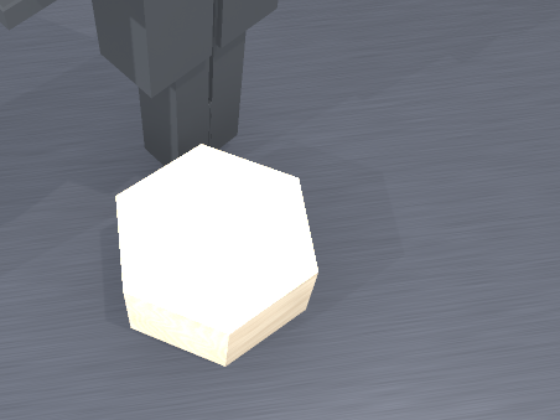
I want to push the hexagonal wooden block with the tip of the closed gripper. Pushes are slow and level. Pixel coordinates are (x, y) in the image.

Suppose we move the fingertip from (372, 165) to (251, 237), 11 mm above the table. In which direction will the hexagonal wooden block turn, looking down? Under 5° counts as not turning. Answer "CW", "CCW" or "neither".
neither
